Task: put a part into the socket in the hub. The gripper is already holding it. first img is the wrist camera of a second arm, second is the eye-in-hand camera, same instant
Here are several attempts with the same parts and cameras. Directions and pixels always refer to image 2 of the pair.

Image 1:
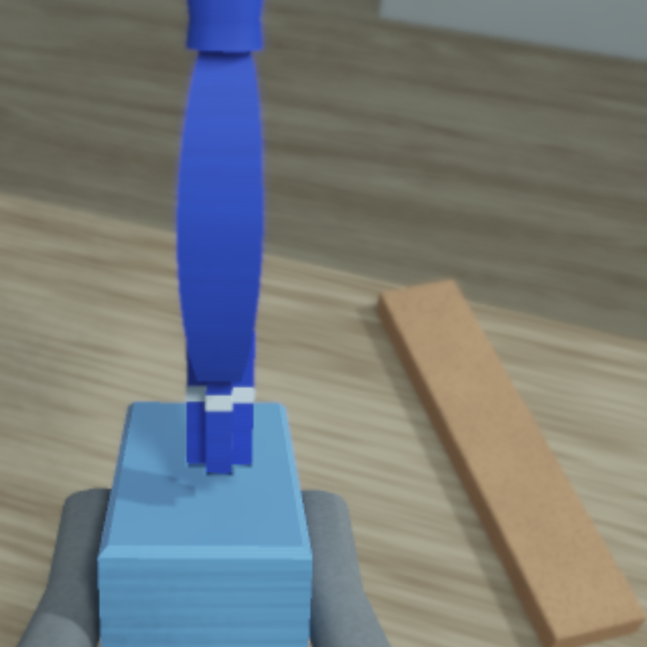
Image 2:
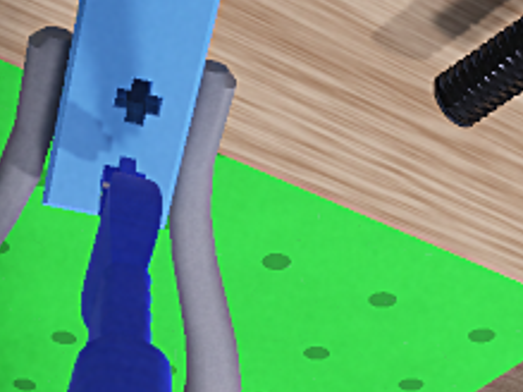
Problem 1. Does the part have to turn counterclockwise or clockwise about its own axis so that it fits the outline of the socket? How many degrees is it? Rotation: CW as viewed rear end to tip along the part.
Counterclockwise, 2°

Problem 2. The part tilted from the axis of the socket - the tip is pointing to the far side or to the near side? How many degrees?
Near side, 3°
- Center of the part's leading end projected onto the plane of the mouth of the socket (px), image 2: [123, 164]
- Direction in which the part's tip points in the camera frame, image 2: [-0.01, -0.54, 0.84]

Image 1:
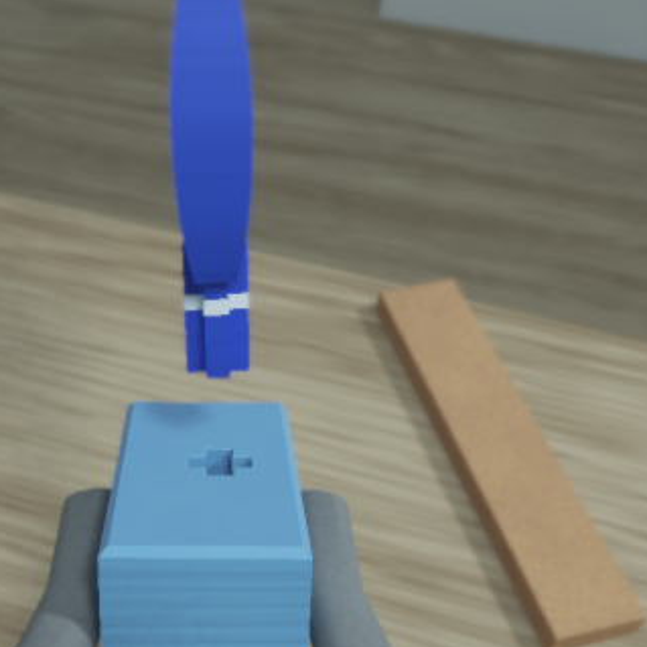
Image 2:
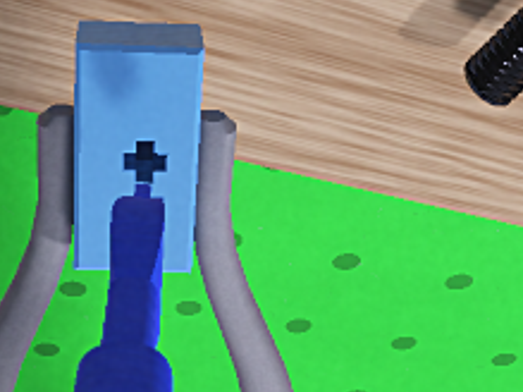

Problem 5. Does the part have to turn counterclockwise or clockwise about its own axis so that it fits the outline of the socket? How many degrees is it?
0°

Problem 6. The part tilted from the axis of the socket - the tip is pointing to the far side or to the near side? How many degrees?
0°
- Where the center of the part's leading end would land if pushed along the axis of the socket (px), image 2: [142, 175]
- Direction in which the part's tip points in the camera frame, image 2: [0.02, -0.48, 0.87]

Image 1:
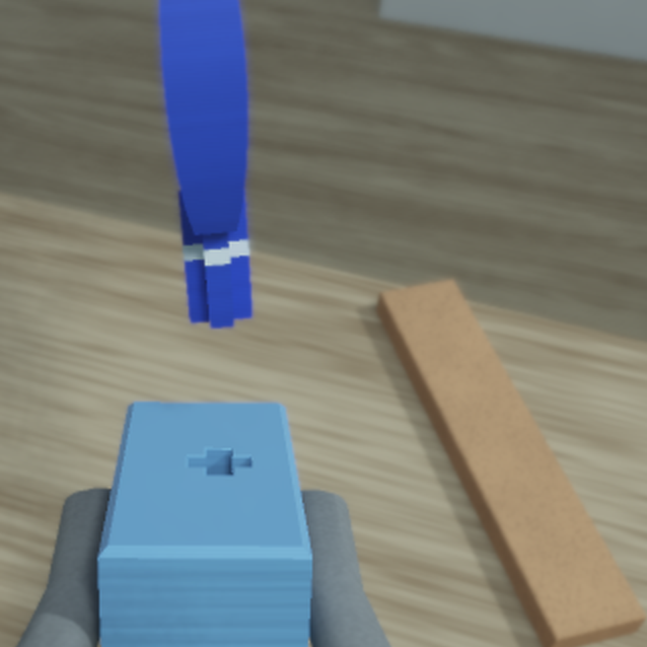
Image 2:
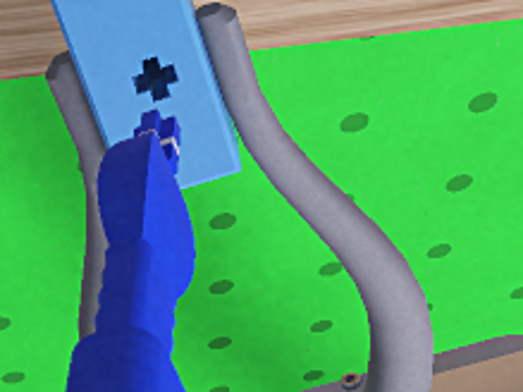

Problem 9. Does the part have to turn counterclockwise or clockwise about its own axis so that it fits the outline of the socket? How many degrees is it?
Clockwise, 3°

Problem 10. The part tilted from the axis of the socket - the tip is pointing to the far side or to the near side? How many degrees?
Near side, 6°
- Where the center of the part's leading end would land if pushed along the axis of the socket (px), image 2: [157, 88]
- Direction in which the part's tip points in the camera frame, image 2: [0.05, -0.62, 0.78]

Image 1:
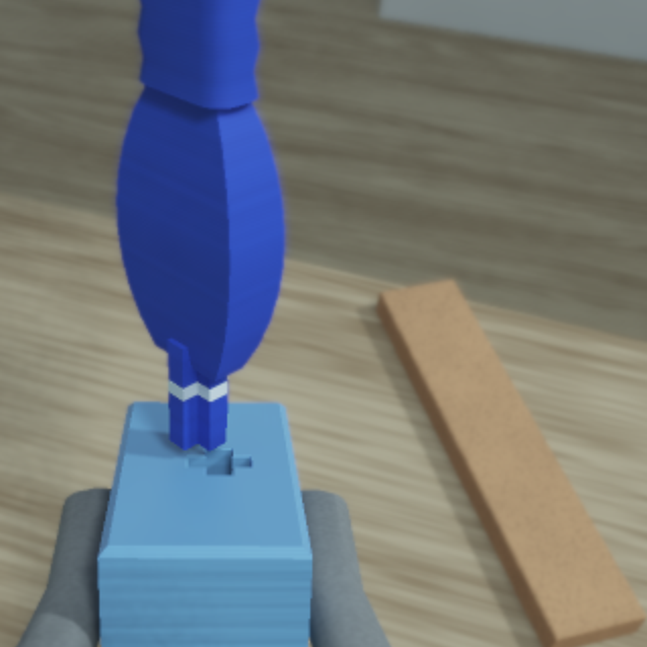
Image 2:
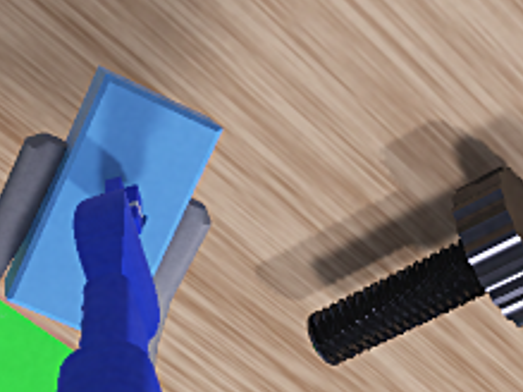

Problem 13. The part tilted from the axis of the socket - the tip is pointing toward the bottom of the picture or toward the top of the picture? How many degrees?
Up, 12°
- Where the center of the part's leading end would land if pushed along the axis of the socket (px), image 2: [117, 194]
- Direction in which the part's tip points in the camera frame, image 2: [-0.02, -0.50, 0.87]

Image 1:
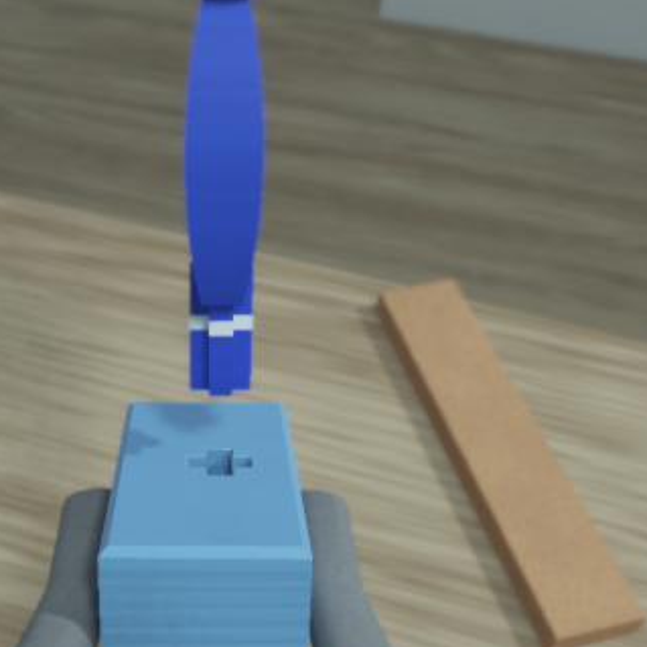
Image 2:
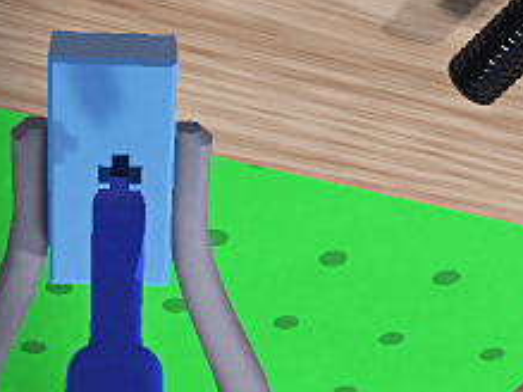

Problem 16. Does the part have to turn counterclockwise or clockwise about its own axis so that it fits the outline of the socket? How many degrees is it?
0°

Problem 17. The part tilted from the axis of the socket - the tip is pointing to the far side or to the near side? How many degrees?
0°
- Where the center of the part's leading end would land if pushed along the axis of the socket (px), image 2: [119, 175]
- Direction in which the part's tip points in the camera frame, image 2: [-0.02, -0.50, 0.87]
